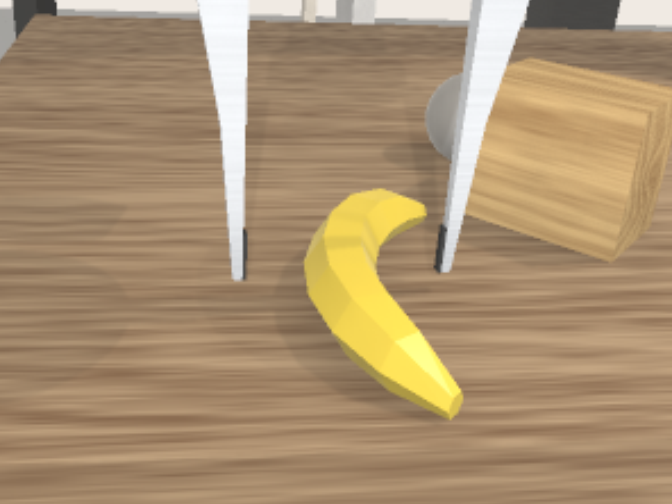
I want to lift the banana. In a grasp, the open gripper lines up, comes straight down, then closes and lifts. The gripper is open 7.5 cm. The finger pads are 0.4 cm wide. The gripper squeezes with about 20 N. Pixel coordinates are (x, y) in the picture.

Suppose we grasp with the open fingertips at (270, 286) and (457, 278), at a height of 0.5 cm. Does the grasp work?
Yes.
